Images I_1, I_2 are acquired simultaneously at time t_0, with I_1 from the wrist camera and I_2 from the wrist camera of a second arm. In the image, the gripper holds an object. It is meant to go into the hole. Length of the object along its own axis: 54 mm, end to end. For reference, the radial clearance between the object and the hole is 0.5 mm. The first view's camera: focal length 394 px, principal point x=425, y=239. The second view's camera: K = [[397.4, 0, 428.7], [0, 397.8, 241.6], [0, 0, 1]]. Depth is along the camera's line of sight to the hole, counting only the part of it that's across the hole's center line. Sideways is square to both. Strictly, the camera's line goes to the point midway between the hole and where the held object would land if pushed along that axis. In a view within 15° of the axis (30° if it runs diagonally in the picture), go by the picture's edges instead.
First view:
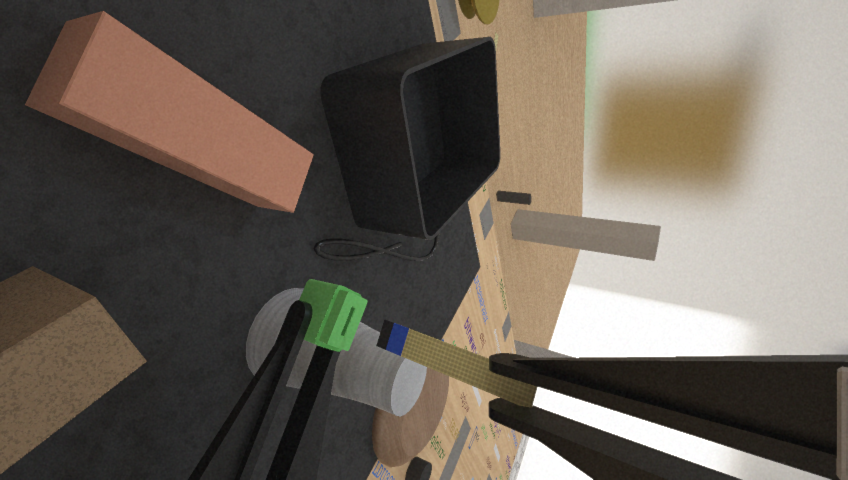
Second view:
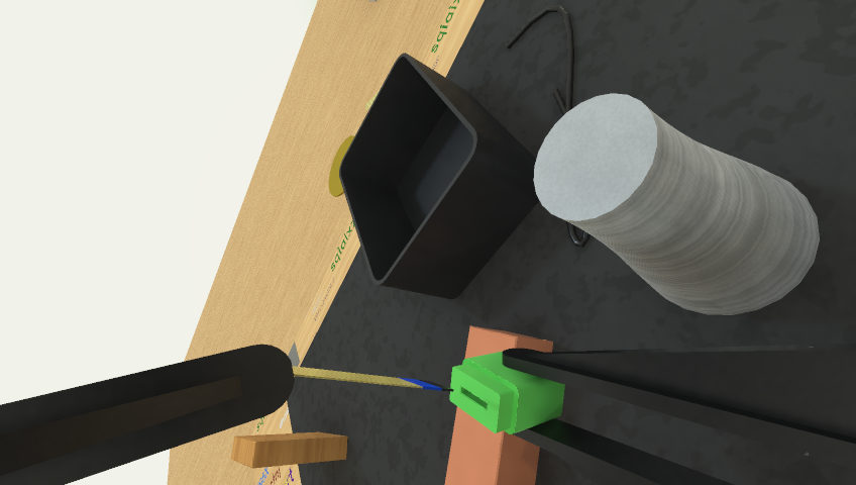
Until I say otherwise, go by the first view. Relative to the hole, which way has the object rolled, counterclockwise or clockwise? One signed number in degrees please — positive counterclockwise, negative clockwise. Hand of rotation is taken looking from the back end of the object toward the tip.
10
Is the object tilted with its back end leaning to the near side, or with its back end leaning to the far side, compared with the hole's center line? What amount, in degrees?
Far side, 17°
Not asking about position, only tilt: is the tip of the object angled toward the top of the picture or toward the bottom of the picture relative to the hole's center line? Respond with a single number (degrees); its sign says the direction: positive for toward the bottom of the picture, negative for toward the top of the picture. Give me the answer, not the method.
-4
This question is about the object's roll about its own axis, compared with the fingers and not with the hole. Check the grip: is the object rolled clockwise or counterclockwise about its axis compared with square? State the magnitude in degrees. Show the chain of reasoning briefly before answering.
Across its tip, its midline runs from x=376, y=345 to x=384, y=319
Square in the fingers, that would run from x=378, y=345 to x=383, y=319
So it's rolled about 13° clockwise
Final answer: Clockwise, 13°
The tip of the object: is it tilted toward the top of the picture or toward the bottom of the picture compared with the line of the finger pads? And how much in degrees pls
Up, 13°
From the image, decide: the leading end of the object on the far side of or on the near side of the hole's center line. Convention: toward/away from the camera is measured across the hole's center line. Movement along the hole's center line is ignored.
Far side
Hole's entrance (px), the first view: x=348, y=321
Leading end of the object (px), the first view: x=380, y=332
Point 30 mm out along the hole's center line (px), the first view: x=410, y=340
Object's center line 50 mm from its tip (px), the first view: x=522, y=388
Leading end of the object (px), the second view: x=440, y=386
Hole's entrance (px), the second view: x=472, y=397
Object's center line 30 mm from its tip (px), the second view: x=335, y=375
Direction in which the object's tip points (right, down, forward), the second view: [0.73, 0.30, 0.61]
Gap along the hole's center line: 11.5 mm
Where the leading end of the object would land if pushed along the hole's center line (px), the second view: x=474, y=377
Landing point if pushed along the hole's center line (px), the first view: x=359, y=325
